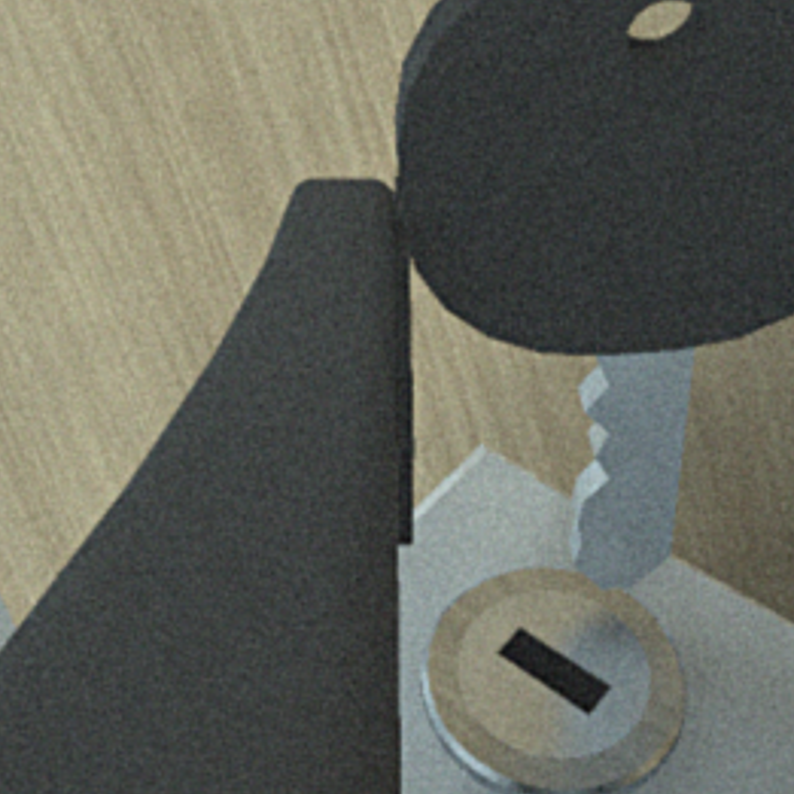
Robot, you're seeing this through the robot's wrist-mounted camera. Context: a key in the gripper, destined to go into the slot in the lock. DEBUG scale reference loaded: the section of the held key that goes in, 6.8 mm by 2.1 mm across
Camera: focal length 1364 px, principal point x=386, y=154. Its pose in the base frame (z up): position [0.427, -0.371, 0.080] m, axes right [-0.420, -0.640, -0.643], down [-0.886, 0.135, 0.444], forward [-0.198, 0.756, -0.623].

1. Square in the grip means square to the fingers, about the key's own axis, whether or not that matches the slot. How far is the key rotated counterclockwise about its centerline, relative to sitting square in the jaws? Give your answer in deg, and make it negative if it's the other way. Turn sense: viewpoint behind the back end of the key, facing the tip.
+3.4
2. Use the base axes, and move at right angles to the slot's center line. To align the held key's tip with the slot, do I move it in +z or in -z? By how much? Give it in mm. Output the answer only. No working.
+z, 7.0 mm
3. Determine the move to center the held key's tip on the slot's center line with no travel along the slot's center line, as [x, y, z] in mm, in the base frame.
[0.0, 0.1, 7.0]
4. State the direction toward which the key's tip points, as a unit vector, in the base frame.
[-0.85, 0.52, -0.04]
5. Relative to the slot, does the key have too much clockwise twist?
No.
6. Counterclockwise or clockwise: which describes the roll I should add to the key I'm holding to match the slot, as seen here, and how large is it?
Clockwise, 43.4°.
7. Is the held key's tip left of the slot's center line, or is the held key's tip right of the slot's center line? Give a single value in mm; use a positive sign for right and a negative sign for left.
+3.4
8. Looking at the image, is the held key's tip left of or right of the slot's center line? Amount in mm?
right, 3.4 mm
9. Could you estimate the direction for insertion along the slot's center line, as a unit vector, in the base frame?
[-0.85, 0.52, 0.00]
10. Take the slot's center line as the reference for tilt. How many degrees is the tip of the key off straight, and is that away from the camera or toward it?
1.9°, away from the camera
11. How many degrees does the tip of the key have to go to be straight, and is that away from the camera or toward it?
1.9°, toward the camera
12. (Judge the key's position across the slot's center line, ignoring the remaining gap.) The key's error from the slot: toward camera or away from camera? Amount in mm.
Away from camera, 6.1 mm.
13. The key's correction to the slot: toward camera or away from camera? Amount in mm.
Toward camera, 6.1 mm.
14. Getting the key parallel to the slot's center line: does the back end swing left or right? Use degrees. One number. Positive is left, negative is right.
-1.0
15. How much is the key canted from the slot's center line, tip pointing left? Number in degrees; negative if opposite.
-1.0
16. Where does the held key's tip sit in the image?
x=613, y=575
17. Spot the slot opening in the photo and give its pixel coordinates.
x=553, y=670
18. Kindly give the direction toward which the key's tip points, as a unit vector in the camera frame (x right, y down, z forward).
[0.05, 0.81, 0.59]
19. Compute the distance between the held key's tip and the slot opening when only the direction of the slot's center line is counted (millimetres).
2.9 mm
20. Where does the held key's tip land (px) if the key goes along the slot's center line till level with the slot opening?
x=610, y=602
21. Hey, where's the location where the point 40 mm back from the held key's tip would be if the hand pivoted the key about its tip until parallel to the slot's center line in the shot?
x=668, y=80
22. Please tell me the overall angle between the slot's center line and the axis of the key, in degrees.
2.1°
